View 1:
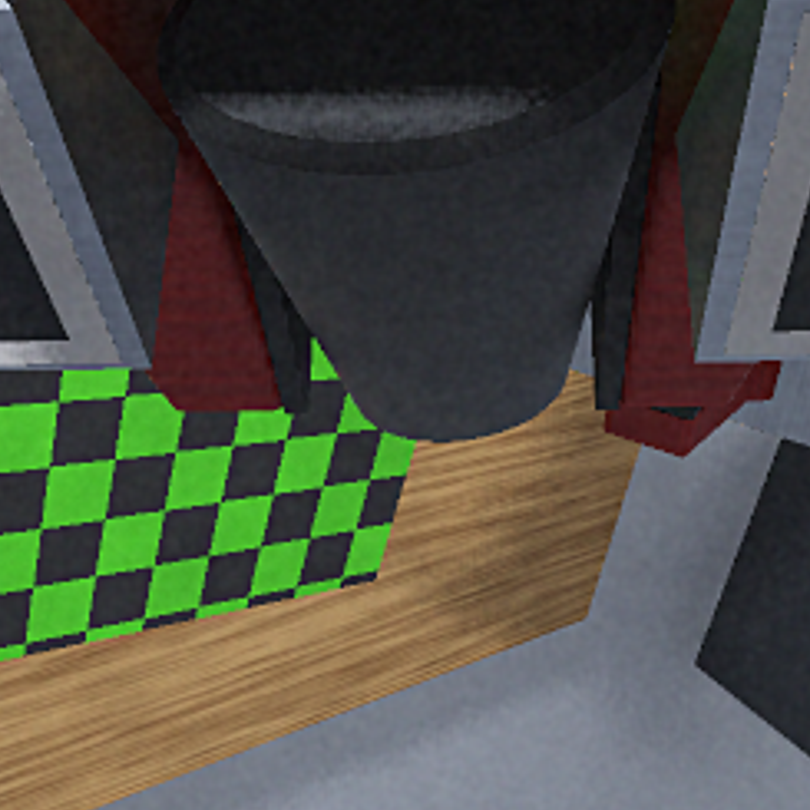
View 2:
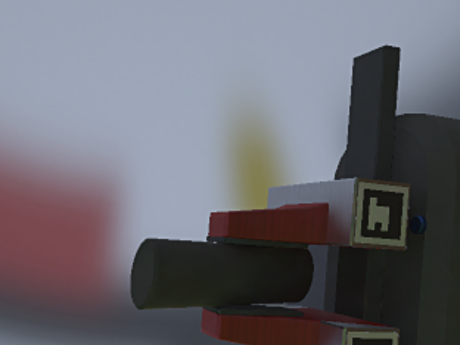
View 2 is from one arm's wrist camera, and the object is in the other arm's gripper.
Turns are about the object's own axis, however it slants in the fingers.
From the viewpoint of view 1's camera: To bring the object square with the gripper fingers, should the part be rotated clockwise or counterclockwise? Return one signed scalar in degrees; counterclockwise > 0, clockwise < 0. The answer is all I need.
-8
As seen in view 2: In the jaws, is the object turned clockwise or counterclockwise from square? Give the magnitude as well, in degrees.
8° clockwise
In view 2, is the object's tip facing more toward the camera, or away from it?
toward
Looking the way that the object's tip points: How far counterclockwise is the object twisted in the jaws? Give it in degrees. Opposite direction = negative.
8
